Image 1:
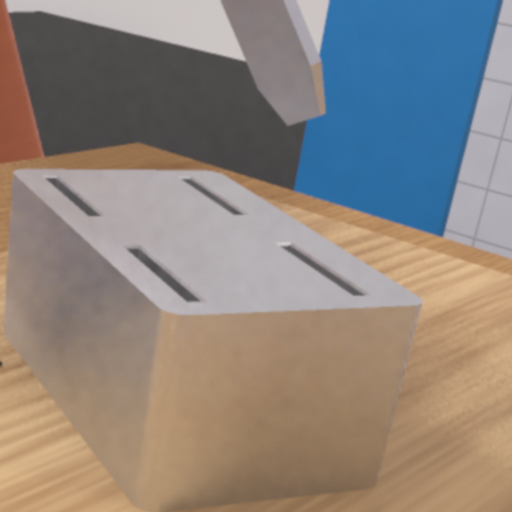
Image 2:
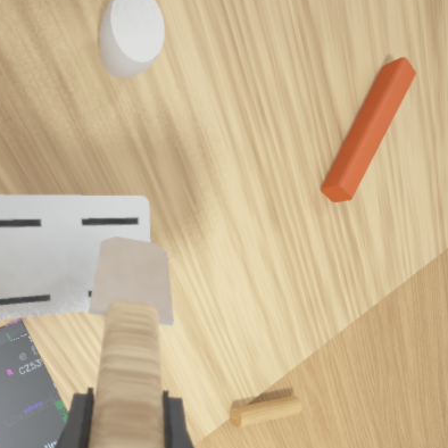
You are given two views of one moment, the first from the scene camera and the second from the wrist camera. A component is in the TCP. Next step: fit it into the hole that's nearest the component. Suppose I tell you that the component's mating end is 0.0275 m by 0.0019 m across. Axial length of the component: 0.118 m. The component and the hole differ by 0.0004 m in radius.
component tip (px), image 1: (305, 119)
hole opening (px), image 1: (320, 267)
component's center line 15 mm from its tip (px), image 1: (271, 36)
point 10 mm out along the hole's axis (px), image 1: (331, 215)
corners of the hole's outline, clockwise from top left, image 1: (278, 243), (290, 243), (367, 294), (354, 294)
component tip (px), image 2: (134, 240)
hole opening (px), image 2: (111, 221)
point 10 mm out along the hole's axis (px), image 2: (118, 219)
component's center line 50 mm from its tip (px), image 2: (132, 305)
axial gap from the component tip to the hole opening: 27.3 mm
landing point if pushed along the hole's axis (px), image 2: (114, 242)
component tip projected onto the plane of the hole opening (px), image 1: (278, 270)
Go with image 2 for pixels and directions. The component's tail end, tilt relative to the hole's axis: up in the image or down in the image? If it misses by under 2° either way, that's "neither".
down
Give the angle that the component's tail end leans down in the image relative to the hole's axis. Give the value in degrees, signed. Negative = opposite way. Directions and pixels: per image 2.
22
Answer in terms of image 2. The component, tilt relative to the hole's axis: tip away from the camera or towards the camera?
away
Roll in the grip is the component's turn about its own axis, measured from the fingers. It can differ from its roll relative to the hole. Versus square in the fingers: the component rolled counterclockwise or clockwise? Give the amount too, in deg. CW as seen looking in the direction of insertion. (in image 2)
clockwise, 7°
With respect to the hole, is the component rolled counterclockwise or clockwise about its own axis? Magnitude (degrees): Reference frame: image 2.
clockwise, 7°
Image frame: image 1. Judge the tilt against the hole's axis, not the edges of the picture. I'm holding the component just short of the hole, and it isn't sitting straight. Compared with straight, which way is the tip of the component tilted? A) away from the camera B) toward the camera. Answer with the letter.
B
